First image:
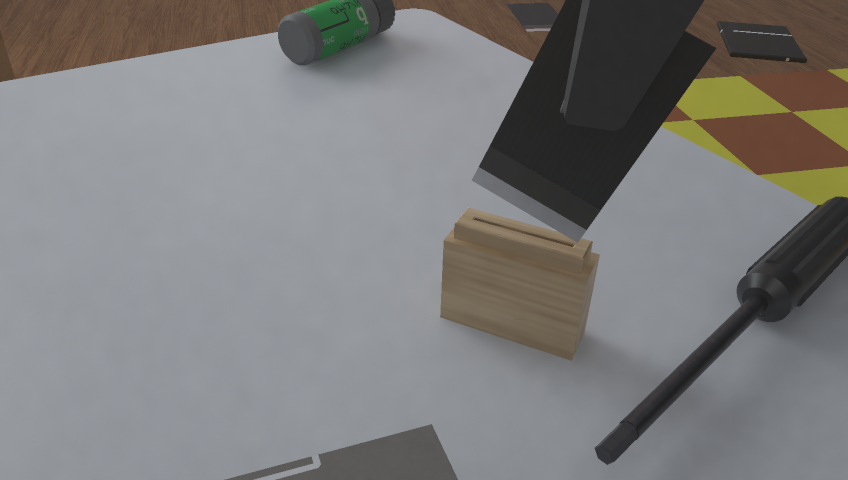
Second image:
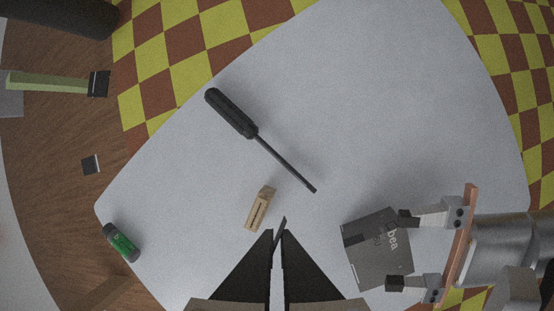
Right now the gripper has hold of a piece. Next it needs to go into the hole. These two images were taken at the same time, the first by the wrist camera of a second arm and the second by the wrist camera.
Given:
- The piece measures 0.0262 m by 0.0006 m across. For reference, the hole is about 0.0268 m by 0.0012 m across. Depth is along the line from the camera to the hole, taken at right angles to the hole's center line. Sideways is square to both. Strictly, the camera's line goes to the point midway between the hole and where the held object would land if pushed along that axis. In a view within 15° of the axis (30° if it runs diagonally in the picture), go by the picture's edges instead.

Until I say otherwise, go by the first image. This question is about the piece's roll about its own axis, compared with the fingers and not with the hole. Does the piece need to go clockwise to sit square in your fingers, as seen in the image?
No
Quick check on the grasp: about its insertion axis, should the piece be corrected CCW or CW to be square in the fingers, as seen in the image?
CCW
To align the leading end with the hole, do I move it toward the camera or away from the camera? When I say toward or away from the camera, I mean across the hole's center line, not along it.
away
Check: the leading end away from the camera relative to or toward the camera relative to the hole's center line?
toward
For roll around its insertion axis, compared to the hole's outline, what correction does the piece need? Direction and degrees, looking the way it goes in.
Clockwise 2.6°
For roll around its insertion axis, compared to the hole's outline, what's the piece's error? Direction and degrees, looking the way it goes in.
Counterclockwise 2.6°
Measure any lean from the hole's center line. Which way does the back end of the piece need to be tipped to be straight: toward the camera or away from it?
The back end needs to be tipped away from the camera.
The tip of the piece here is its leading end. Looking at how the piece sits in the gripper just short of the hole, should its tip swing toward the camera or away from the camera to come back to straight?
Its tip should swing 6.9° toward the camera.
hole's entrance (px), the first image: (522, 231)
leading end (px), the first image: (524, 210)
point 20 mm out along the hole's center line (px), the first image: (531, 162)
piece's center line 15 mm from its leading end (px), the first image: (556, 159)
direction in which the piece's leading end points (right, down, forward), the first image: [-0.33, 0.66, 0.67]
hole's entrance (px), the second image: (255, 215)
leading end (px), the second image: (277, 230)
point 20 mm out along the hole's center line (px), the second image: (249, 224)
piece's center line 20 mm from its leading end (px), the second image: (278, 234)
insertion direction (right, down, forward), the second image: [0.16, -0.13, 0.98]
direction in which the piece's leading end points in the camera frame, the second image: [0.00, 0.19, 0.98]
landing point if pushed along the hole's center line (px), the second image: (281, 220)
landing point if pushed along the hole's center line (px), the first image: (515, 286)
